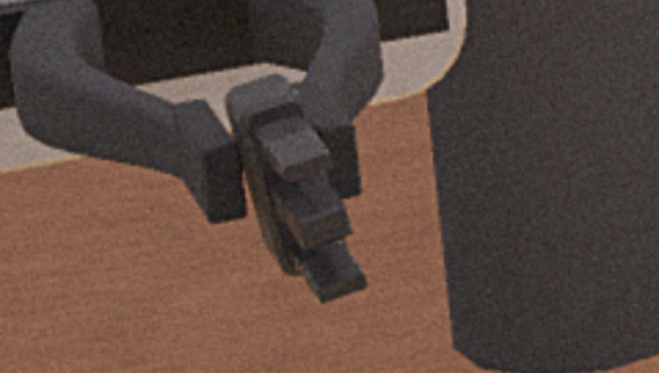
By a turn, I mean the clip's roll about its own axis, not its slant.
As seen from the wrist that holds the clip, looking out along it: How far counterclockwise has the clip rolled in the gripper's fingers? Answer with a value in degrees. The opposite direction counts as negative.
-9
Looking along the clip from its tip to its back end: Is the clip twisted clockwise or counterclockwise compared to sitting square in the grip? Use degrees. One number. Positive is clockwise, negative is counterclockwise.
-9
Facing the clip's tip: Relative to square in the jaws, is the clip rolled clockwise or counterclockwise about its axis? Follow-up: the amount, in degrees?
9° counterclockwise
